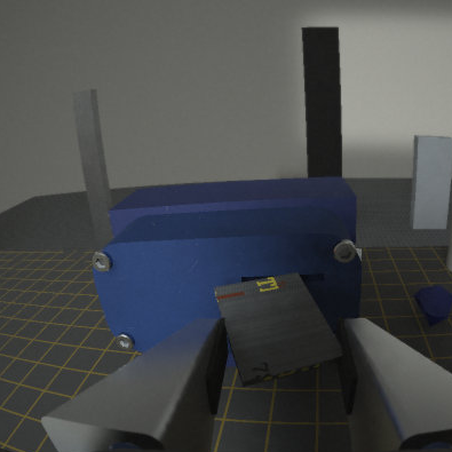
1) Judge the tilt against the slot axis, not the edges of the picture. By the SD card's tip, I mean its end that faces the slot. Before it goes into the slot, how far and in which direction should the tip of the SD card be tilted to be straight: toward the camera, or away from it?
10.6° away from the camera

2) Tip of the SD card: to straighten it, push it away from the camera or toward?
Away

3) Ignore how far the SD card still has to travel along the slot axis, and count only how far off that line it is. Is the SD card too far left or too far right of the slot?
left

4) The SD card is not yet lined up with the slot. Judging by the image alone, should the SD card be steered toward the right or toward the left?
Toward the right

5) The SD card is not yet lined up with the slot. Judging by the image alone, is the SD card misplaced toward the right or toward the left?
Toward the left

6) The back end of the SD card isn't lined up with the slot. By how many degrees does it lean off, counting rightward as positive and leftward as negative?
+19.1°

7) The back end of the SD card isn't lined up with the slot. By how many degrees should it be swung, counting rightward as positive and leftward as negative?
-19.1°

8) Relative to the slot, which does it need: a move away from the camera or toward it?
away

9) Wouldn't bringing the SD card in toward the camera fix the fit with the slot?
No

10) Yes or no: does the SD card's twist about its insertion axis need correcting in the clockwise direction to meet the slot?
No

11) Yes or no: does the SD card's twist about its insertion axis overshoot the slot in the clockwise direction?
Yes

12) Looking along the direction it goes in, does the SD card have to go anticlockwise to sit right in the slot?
Yes
